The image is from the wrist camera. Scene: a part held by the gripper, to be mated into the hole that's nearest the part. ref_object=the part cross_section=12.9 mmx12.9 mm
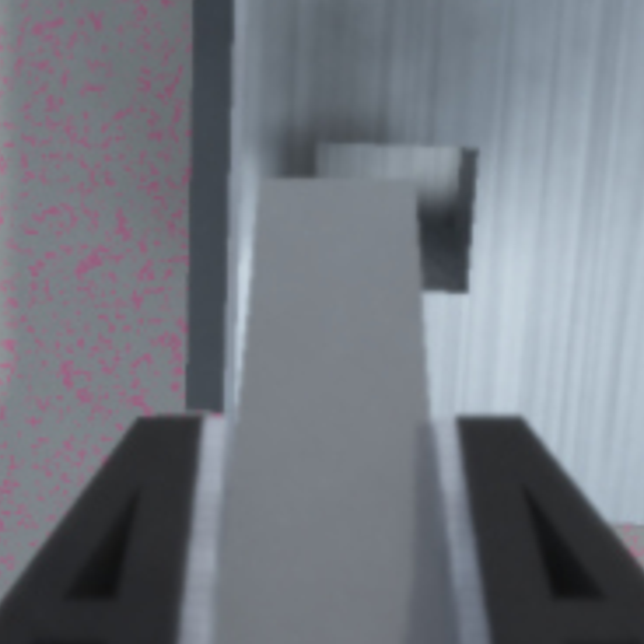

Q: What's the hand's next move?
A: Swing the part's tail end 7 degrees toward the camera, pivoting on its tip. Twist it 3 degrees clockwise, as seen from its tail end. Shift the part 5.0 mm right. Then push it straight in.
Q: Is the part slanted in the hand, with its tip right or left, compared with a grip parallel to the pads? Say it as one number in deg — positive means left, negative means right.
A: -1
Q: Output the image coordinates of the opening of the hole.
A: (393, 219)
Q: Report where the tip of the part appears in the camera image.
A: (336, 244)
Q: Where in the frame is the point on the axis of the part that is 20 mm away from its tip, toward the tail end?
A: (334, 397)
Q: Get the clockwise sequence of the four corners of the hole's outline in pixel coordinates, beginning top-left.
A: (317, 142), (479, 148), (468, 293), (310, 287)
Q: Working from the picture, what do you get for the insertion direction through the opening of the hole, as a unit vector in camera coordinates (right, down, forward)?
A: [0.02, -0.30, 0.96]
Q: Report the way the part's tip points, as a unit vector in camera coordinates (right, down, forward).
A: [0.04, -0.42, 0.91]
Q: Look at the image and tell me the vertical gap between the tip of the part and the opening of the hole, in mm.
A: 4.7
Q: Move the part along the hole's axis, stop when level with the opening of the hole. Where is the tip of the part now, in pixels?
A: (336, 220)
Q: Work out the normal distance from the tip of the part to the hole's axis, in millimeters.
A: 5.0
